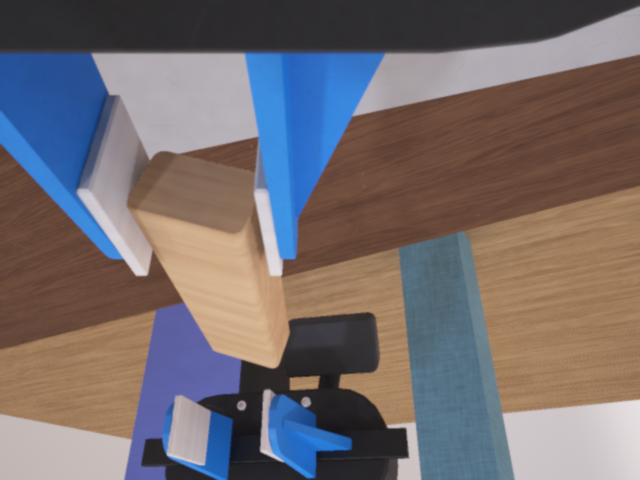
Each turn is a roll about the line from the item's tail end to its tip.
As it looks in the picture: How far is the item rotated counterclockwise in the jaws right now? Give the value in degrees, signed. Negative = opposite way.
-17

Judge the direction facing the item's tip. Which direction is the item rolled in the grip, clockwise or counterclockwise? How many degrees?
17° counterclockwise

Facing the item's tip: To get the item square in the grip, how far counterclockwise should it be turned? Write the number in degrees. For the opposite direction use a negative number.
-17

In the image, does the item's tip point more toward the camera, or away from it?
Away
